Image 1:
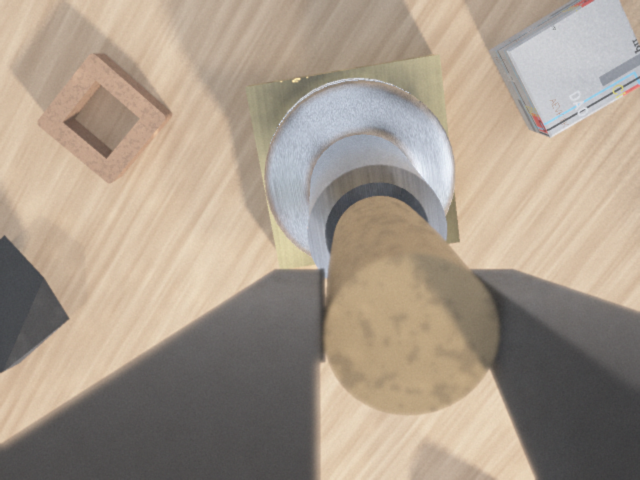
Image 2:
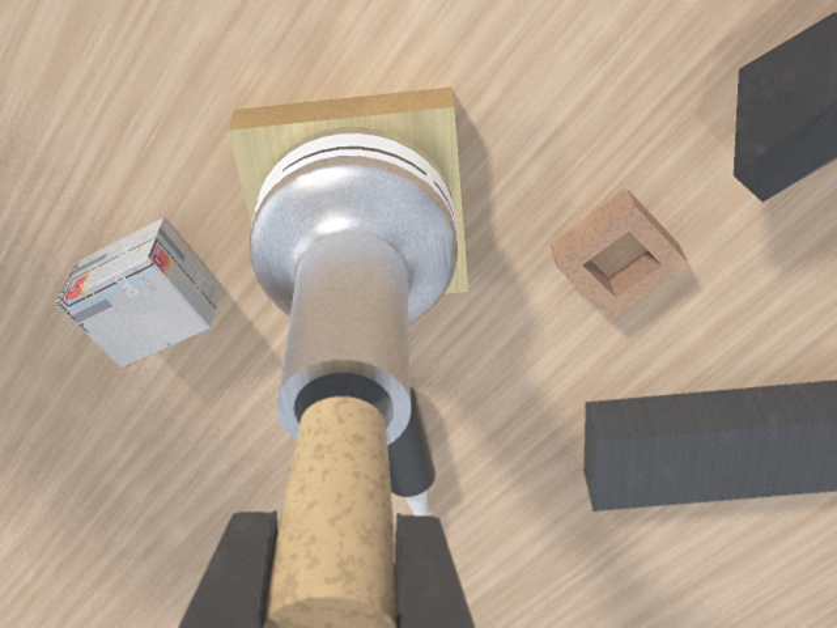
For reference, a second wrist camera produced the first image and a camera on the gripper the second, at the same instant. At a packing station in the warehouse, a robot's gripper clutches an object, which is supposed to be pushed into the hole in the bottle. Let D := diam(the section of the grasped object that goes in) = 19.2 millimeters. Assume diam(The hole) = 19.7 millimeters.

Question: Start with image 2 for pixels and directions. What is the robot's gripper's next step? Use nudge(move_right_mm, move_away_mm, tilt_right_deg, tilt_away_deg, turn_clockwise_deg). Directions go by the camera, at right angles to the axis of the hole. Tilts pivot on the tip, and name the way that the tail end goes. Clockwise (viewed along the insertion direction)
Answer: nudge(0.0, 0.0, 0, -1, 0)
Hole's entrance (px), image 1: (377, 233)
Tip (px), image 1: (379, 240)
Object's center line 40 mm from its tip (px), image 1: (407, 326)
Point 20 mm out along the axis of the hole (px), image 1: (387, 267)
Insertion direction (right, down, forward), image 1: [0.00, -0.28, 0.96]
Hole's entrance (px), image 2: (344, 410)
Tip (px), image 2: (343, 427)
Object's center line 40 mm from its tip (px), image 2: (331, 615)
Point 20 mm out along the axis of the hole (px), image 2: (338, 489)
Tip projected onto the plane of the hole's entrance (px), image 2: (344, 410)
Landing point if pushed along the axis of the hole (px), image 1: (376, 233)
